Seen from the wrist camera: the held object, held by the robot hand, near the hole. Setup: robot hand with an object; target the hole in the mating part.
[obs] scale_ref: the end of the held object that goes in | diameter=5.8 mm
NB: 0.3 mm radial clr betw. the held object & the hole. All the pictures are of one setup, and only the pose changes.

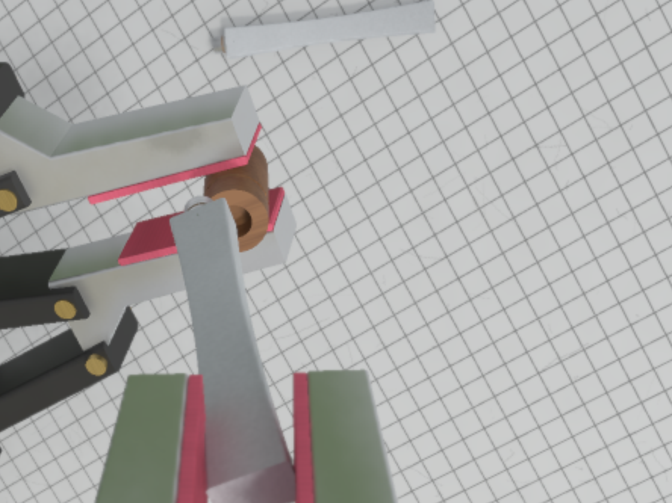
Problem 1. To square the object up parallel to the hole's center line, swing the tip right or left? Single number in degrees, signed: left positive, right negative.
-6.9
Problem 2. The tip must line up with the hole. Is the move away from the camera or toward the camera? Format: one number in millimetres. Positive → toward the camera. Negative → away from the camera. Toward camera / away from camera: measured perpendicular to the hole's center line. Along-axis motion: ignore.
-6.6
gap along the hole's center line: 10.7 mm

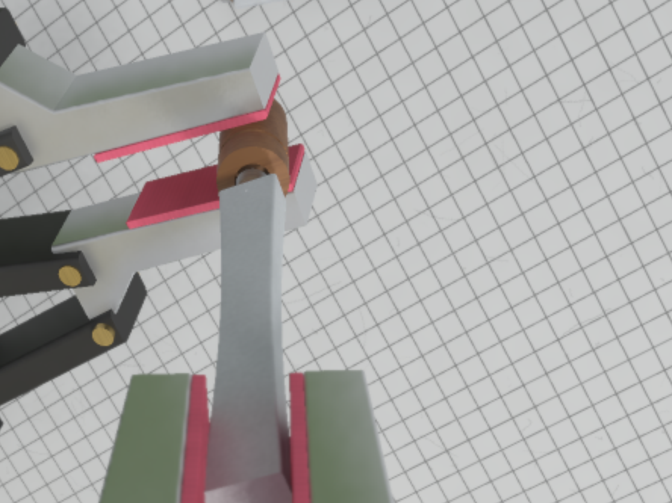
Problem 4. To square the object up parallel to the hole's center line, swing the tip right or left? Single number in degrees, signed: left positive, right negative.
0.0
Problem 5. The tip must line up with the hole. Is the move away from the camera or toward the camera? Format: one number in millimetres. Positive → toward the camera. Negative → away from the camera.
-0.2
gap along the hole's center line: 1.3 mm

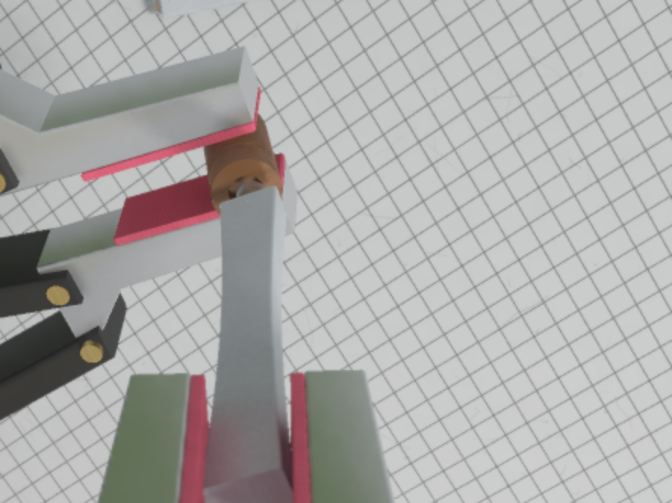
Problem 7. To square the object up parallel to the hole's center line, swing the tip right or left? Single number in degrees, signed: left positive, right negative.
5.8
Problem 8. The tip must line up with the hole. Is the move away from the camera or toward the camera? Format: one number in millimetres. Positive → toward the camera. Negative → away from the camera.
-0.7
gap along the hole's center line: 3.2 mm

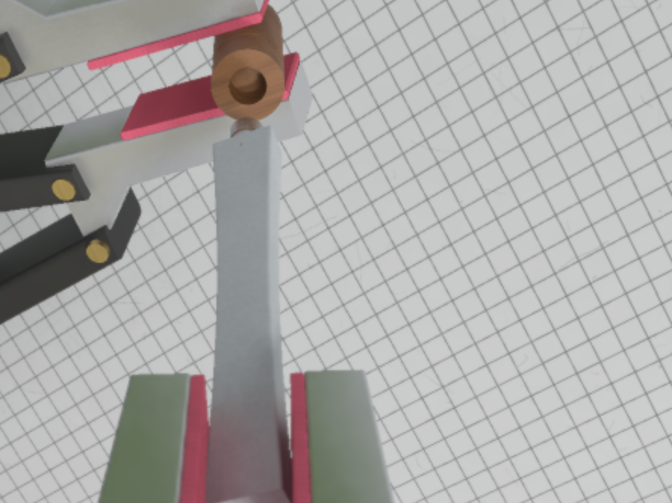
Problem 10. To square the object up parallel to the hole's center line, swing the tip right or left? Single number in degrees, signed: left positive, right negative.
-0.6
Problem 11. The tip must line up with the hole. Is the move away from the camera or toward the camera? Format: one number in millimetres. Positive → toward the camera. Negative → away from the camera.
2.7
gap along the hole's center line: 11.4 mm

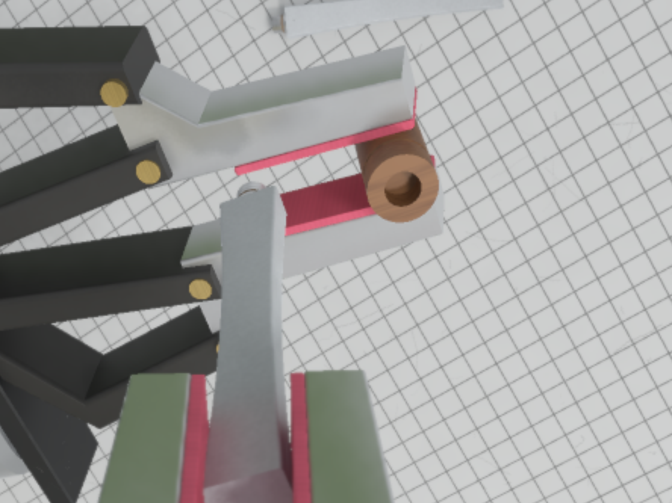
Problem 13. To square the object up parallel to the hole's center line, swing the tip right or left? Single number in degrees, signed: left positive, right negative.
2.0
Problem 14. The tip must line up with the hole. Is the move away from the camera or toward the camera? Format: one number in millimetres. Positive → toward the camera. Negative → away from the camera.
-5.5
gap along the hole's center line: 2.1 mm

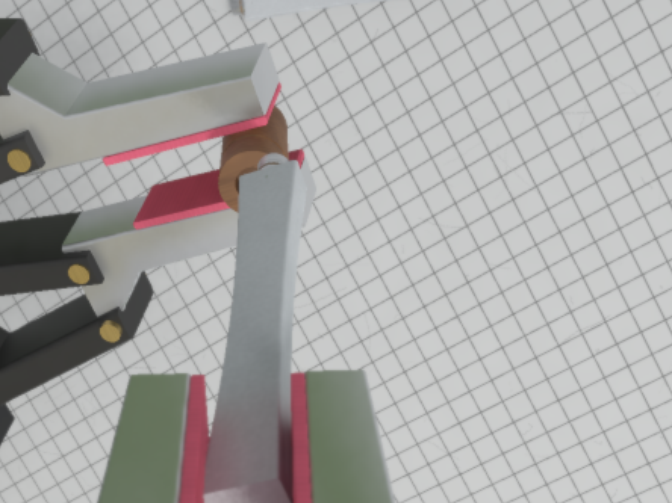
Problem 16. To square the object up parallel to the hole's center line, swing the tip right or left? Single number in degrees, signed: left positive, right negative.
1.8
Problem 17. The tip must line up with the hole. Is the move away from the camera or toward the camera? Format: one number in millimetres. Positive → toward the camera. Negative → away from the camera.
-7.6
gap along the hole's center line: 9.7 mm

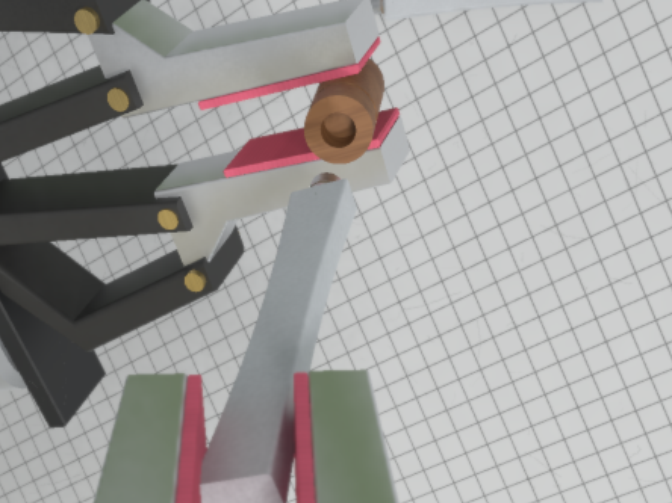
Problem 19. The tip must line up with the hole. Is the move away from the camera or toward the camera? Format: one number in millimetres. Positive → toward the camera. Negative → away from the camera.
3.2
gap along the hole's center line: 17.1 mm

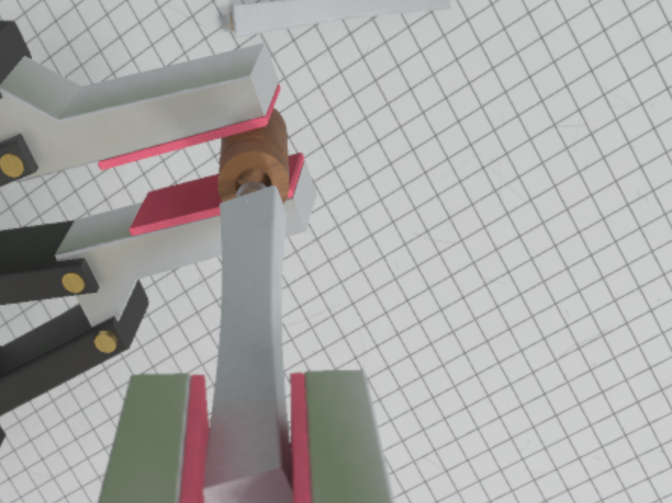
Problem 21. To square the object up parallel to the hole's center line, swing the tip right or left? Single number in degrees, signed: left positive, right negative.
0.0
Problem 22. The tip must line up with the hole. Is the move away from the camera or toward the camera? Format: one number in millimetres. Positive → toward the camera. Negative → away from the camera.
0.0
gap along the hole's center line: 4.3 mm
